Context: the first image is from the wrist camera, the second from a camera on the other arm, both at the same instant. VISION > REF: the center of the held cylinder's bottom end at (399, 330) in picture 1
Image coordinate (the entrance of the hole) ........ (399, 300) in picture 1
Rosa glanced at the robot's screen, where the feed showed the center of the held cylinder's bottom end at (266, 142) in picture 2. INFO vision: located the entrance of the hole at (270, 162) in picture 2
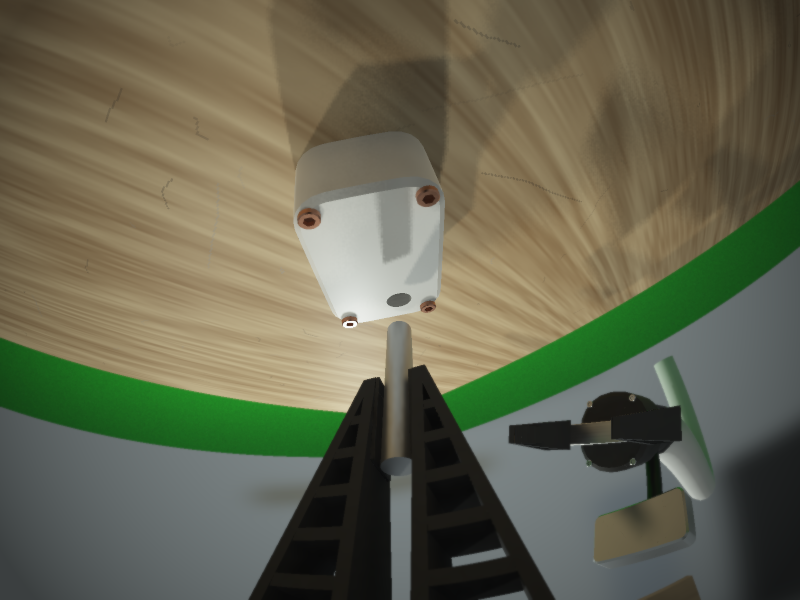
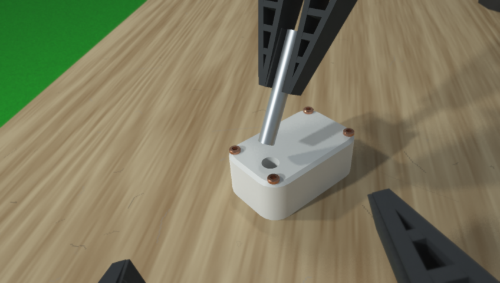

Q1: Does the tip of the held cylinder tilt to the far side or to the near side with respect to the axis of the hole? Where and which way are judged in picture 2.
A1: near side

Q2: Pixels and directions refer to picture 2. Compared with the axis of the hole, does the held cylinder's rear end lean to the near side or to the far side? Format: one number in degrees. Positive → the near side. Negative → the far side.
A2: -25.3

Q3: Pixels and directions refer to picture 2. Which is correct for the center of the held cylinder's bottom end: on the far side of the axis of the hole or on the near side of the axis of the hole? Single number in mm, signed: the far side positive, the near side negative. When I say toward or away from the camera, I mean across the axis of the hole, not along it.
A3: 1.3

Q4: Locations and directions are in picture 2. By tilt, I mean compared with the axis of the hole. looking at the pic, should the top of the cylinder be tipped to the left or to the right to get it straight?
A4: left
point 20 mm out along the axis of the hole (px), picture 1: (409, 349)
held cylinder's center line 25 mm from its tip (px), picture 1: (399, 379)
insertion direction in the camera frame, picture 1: [-0.18, -0.83, 0.52]
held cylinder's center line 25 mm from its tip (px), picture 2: (279, 94)
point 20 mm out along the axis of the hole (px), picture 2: (269, 131)
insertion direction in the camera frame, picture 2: [0.05, 0.79, 0.61]
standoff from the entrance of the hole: 12.2 mm
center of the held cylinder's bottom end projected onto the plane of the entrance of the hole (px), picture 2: (266, 161)
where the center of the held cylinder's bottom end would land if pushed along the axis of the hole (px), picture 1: (393, 302)

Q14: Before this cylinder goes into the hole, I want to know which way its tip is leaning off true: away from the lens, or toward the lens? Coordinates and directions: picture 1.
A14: Away from the lens

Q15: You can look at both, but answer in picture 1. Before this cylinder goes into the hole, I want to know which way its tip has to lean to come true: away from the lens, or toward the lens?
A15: Toward the lens
